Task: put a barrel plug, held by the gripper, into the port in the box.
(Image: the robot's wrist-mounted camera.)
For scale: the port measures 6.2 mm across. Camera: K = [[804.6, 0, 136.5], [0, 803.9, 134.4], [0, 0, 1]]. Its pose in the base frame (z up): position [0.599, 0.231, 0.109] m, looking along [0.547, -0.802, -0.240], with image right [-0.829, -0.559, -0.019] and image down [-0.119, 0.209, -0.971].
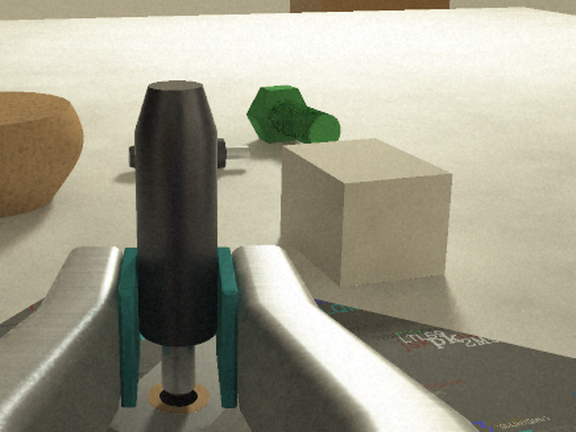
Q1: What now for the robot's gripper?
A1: It's lined up and straight, so guide it straight in.
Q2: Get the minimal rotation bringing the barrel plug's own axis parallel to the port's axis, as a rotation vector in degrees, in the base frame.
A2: [0, 0, 0]
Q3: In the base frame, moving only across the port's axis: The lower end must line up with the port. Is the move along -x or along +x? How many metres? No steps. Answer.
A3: +x, 0.0001 m
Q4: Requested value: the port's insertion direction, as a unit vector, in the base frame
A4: [0.00, 0.00, -1.00]
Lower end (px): (178, 389)
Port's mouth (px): (178, 396)
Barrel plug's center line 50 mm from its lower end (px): (175, 87)
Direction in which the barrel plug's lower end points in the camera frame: [0.02, 0.97, 0.24]
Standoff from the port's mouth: 0.0013 m
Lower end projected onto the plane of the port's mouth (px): (178, 396)
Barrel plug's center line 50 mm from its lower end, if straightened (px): (176, 87)
